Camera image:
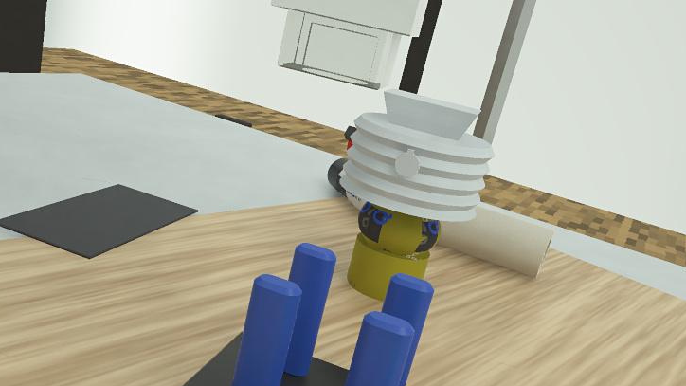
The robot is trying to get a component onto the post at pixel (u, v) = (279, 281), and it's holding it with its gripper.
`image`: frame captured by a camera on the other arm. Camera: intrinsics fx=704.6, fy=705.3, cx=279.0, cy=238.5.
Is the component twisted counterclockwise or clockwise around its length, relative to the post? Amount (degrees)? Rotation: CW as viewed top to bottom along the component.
counterclockwise, 4°

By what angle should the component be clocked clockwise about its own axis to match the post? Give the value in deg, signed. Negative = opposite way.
4

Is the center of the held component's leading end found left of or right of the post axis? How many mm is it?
right, 1.8 mm

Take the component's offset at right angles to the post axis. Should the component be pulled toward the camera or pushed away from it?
pushed
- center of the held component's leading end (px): (334, 76)
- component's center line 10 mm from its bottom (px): (346, 23)
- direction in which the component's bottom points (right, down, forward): [-0.20, 0.92, 0.32]
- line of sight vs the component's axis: 85°
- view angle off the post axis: 68°

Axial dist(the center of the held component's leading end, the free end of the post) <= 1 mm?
no
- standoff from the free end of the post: 52.7 mm
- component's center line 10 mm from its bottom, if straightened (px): (346, 23)
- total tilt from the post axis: 0°
